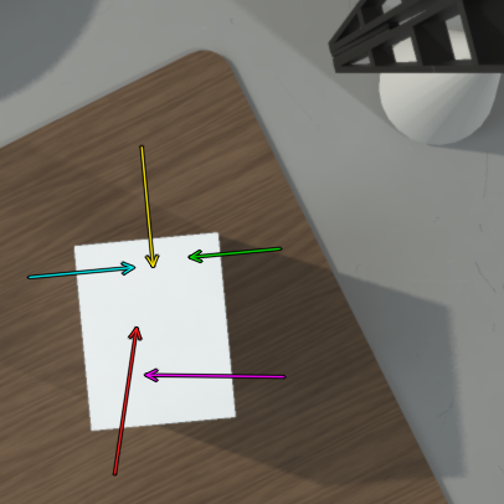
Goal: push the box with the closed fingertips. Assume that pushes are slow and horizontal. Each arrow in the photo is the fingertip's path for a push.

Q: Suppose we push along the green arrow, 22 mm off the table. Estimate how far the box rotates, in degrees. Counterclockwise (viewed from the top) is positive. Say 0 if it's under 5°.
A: 13
